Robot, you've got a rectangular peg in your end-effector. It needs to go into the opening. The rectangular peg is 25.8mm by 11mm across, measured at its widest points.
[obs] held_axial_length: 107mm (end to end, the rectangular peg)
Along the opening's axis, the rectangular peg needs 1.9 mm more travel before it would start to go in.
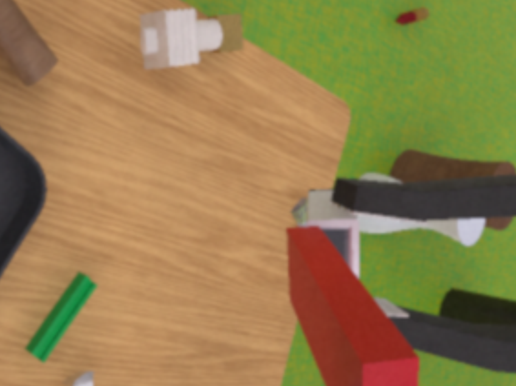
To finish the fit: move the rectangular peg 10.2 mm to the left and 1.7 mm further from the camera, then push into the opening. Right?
No. That move goes the wrong way. Swing the rectangular peg's rear end 10 deg to the left, pivoting on its tip. Shift the rectangular peg 10.2 mm to the right and 1.7 mm further from the camera. Then guide it straight in.
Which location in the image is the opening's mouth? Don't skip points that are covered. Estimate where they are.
(333, 265)
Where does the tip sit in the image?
(303, 263)
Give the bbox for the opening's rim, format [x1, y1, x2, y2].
[315, 228, 350, 301]
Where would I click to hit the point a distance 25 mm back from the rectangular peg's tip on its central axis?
(316, 286)
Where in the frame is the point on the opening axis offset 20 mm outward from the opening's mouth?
(334, 285)
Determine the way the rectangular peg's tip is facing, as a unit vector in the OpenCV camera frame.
[-0.27, -0.22, 0.94]
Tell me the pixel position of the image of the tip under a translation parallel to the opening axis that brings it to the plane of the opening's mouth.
(303, 261)
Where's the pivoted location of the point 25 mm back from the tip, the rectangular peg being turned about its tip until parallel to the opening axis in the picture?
(302, 288)
